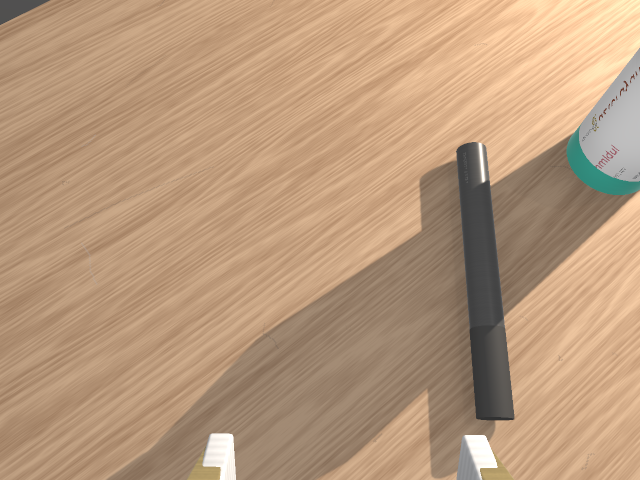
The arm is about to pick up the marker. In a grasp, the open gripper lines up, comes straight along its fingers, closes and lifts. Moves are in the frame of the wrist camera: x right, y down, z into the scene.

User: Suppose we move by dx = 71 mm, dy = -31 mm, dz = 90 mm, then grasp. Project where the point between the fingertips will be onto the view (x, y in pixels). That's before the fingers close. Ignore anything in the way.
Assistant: [491, 307]

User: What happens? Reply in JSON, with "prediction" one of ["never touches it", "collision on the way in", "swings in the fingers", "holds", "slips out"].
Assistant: {"prediction": "slips out"}

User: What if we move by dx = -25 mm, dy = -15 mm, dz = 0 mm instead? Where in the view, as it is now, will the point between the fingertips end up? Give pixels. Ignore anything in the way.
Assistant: [260, 405]

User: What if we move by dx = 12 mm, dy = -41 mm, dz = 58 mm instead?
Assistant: [368, 294]
